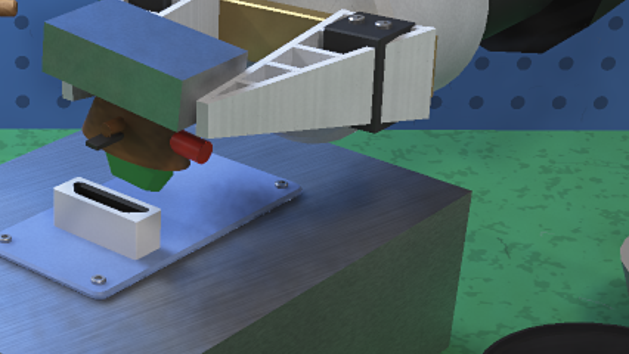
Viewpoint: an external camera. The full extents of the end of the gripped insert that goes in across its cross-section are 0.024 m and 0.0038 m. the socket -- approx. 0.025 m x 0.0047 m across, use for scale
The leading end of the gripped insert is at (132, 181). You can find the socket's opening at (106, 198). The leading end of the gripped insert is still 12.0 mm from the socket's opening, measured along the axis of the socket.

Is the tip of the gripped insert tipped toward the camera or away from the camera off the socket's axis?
Away
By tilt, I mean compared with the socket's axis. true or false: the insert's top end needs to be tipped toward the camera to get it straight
false
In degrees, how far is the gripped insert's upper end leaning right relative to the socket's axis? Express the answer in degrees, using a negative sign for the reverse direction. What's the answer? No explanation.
3
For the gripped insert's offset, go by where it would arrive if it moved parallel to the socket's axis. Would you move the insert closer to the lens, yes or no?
No
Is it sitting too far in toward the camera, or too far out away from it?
Too far in toward the camera
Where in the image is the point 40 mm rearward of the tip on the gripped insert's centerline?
(144, 39)
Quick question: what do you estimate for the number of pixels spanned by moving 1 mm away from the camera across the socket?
1.6
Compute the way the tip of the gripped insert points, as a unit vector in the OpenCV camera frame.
[-0.05, 0.81, 0.58]
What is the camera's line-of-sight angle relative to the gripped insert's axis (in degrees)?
62°
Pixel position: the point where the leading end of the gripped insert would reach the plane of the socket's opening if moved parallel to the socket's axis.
(131, 221)
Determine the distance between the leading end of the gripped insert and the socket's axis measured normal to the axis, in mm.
15.5 mm
